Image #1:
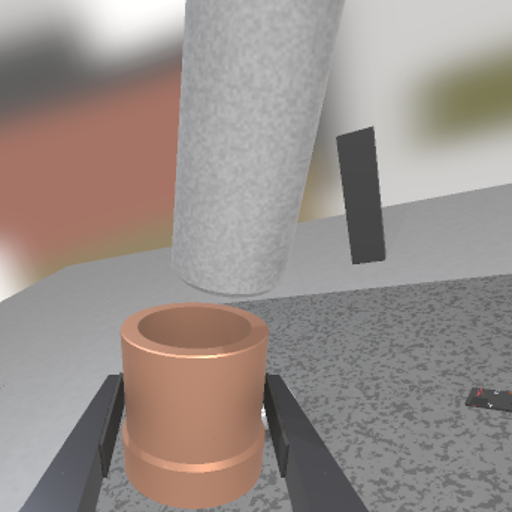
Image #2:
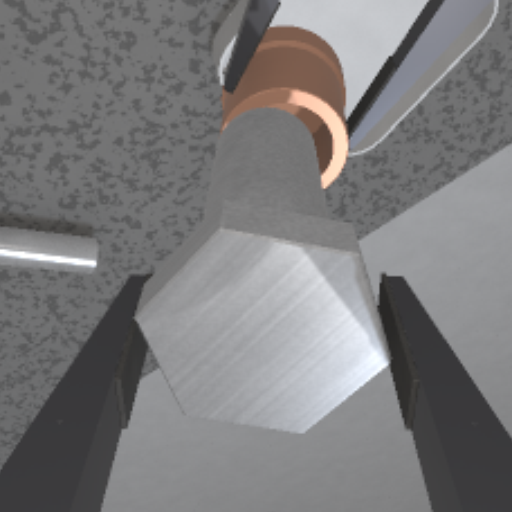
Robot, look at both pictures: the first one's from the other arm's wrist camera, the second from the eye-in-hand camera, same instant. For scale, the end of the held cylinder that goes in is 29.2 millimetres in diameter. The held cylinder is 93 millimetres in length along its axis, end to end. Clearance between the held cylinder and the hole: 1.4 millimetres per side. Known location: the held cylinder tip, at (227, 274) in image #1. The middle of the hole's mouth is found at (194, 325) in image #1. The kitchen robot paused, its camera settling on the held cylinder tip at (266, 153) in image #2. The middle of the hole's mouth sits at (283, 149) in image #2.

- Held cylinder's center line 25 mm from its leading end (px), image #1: (240, 172)
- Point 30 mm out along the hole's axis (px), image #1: (196, 214)
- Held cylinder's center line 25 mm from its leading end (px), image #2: (265, 187)
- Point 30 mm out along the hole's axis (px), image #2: (283, 203)
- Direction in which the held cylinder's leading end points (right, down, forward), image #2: [0.01, -0.49, 0.87]
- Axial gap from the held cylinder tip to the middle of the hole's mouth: 16 mm
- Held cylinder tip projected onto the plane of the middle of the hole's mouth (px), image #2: (267, 128)
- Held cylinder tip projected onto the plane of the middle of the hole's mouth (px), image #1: (224, 330)

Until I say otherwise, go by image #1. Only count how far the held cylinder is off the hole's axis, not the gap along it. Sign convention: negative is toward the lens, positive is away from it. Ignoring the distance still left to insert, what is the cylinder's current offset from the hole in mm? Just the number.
-4

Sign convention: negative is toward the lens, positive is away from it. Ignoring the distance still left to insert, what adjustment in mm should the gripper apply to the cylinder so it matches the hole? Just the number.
4

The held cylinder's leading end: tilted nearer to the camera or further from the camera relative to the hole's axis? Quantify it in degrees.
10° further

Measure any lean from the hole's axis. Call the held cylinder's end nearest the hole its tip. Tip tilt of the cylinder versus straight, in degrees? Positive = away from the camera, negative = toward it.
+10°

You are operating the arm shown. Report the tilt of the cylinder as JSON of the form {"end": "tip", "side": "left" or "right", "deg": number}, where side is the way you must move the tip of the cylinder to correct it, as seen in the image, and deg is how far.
{"end": "tip", "side": "right", "deg": 4}

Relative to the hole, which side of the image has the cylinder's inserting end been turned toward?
Left

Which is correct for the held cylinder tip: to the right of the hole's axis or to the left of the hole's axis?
Right

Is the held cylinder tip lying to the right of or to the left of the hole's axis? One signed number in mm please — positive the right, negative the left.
8
